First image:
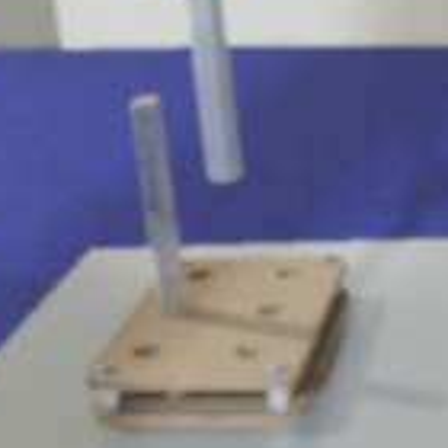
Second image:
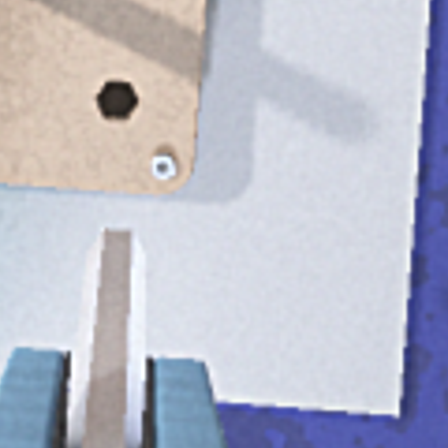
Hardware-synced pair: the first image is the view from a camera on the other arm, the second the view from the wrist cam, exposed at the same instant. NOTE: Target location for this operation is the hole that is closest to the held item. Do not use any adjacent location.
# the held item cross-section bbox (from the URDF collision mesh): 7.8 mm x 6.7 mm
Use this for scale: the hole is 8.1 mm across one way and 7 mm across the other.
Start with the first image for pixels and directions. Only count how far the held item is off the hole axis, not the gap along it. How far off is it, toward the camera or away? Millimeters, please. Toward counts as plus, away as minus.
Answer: +7.1 mm
